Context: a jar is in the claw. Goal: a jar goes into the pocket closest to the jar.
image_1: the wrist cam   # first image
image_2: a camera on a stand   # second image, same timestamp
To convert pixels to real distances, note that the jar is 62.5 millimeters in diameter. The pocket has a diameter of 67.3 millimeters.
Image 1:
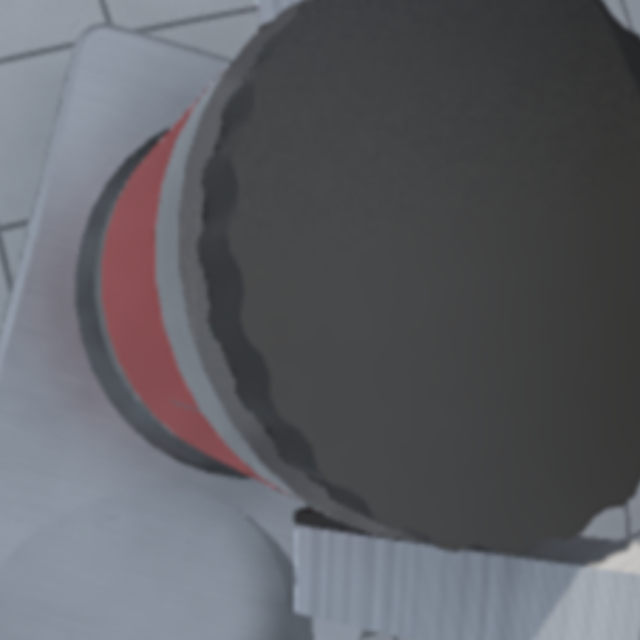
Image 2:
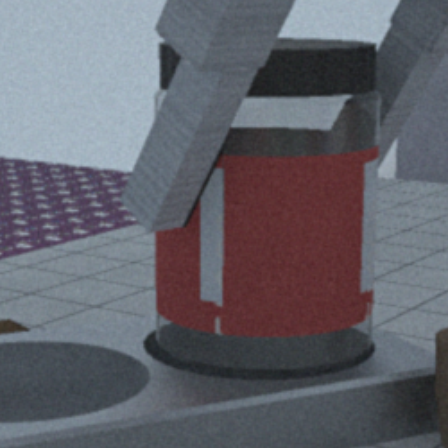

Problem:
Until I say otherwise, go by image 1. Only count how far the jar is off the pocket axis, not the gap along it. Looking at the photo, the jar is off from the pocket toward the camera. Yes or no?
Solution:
No
